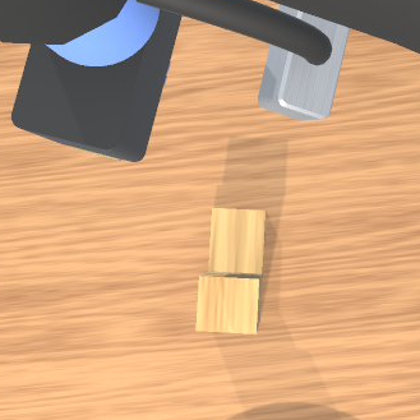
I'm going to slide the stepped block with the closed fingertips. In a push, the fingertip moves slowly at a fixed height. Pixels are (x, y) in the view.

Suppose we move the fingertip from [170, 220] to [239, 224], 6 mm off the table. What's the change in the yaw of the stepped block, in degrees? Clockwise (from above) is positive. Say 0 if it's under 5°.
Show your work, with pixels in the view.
In the view, it goes mostly right.
The center of mass is at [232, 288]. Projected to the push's height, it's at [235, 285].
The push's line passes above the center of mass.
Pushing right, above the center of mass, turns it clockwise.
Answer: 30
